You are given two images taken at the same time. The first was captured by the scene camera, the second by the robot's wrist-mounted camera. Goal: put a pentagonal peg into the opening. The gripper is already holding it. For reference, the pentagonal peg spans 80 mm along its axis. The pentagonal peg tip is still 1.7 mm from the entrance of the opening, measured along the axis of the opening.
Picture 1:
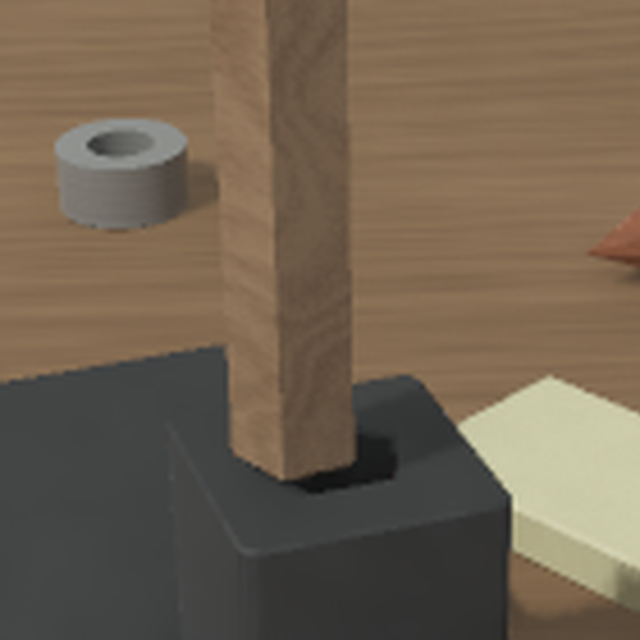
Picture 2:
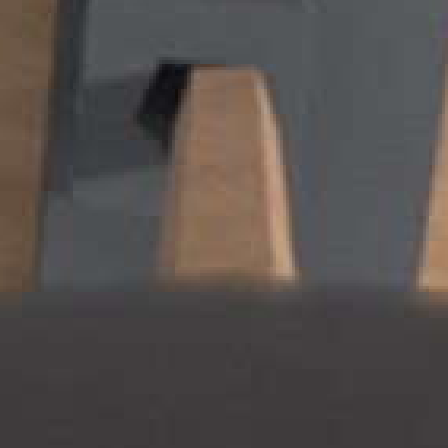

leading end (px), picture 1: (297, 454)
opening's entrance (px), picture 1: (334, 456)
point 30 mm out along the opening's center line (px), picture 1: (327, 146)
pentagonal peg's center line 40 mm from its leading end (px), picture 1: (283, 20)
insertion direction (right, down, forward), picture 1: [0.02, 0.82, 0.57]
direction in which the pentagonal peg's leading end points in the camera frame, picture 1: [0.02, 0.82, 0.57]
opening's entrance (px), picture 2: (189, 111)
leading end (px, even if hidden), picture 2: (225, 108)
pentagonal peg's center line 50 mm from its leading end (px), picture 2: (225, 264)
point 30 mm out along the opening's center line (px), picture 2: (182, 191)
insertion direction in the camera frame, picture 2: [0.00, -0.13, 0.99]
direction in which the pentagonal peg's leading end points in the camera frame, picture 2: [0.00, -0.13, 0.99]
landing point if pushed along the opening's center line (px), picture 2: (225, 104)
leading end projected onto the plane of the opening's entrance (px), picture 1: (297, 470)
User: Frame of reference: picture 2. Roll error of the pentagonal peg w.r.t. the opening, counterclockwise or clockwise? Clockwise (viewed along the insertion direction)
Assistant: counterclockwise
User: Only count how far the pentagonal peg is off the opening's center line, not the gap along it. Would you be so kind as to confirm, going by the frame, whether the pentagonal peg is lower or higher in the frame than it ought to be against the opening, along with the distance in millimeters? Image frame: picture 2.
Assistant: Higher, 0.7 mm
